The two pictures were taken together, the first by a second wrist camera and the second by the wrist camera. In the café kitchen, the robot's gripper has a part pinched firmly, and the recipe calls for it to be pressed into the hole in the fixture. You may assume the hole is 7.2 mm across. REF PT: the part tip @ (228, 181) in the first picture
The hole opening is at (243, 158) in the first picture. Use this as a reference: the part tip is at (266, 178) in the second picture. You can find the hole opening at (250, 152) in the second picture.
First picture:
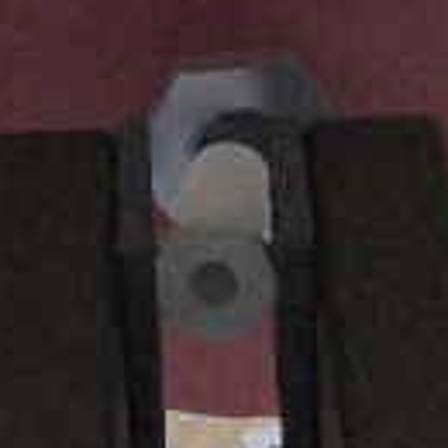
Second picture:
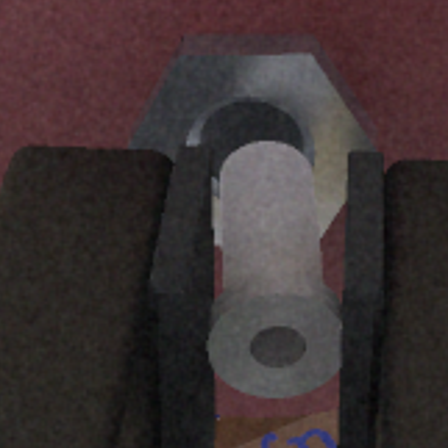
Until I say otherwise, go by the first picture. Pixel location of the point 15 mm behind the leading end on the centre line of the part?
(214, 274)
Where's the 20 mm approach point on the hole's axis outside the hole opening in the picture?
(257, 306)
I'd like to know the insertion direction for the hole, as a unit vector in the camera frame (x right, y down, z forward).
[0.04, -0.40, 0.92]
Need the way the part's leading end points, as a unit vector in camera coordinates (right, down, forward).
[0.14, -0.31, 0.94]
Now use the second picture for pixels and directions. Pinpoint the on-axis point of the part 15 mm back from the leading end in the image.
(276, 330)
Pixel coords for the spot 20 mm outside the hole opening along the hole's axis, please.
(228, 327)
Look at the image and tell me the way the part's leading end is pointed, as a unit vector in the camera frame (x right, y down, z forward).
[-0.08, -0.64, 0.76]
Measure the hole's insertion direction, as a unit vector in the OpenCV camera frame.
[0.02, -0.56, 0.83]
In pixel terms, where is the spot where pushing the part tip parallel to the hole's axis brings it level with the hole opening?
(268, 153)
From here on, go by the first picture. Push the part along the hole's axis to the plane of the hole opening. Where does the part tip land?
(227, 158)
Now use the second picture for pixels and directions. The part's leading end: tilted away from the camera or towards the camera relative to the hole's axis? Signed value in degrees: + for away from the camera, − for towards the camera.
-5
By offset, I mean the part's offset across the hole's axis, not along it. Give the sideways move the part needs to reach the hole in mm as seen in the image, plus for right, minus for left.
-1.2 mm
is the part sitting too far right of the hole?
yes
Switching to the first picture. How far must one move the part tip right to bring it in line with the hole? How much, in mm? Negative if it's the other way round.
1.2
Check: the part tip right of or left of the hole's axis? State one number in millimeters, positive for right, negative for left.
-1.2
